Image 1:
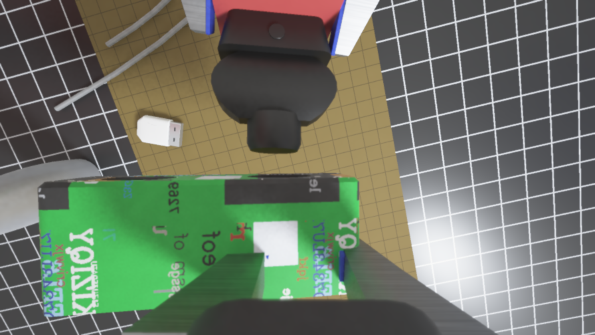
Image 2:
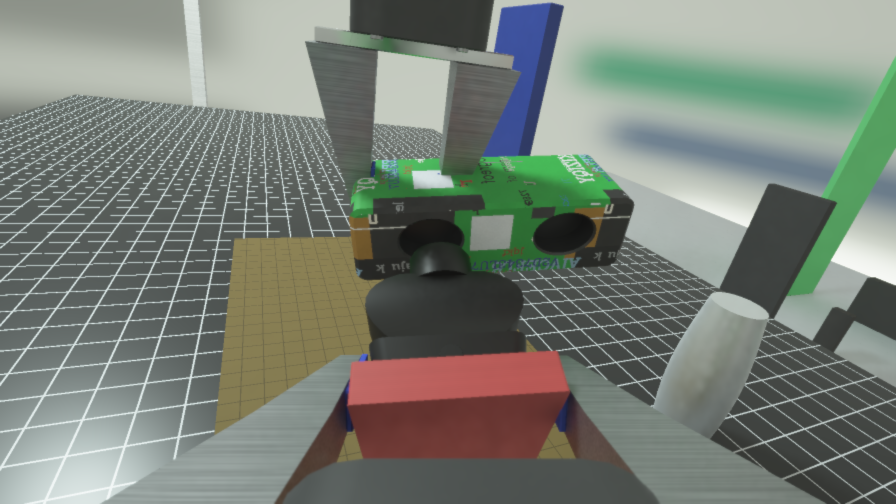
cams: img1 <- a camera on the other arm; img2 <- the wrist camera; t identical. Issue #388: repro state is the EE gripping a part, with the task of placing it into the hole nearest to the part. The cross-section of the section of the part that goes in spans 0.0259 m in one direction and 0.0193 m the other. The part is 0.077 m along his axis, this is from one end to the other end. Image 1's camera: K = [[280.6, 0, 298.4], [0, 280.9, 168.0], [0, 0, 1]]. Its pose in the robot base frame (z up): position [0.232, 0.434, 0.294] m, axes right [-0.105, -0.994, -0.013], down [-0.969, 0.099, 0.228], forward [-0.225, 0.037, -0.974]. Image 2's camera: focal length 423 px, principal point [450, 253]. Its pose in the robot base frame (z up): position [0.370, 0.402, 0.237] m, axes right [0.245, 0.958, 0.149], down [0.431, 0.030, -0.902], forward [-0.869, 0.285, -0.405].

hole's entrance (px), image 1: [279, 175]
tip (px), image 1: [274, 150]
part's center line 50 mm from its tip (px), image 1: [275, 52]
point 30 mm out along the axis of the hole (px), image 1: [278, 113]
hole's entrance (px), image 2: [431, 241]
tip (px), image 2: [439, 256]
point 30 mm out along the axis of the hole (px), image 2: [437, 284]
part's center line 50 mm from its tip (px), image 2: [449, 359]
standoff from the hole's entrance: 12 mm
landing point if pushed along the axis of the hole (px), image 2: [436, 240]
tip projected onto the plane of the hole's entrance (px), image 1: [274, 176]
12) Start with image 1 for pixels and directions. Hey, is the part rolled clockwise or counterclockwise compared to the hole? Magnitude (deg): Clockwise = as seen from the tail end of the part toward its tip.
0°
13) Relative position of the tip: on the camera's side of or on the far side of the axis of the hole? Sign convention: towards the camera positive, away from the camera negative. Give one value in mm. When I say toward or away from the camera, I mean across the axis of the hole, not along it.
1
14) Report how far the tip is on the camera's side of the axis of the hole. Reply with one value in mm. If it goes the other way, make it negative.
1
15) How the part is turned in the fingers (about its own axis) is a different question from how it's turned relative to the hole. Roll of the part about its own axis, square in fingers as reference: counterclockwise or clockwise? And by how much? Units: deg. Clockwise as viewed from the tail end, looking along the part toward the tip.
clockwise, 1°
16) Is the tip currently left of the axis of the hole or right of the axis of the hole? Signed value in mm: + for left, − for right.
2
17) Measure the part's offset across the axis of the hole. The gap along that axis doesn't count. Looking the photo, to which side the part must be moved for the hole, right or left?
Right
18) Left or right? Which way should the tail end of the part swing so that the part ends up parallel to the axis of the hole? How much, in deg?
left, 1°
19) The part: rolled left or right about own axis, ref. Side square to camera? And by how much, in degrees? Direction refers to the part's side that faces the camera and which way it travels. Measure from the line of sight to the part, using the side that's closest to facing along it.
right, 3°
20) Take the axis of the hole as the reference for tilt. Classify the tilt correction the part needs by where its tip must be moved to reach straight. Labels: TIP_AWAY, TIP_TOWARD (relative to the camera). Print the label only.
TIP_AWAY
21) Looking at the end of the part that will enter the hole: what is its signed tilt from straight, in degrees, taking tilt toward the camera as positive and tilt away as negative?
9°
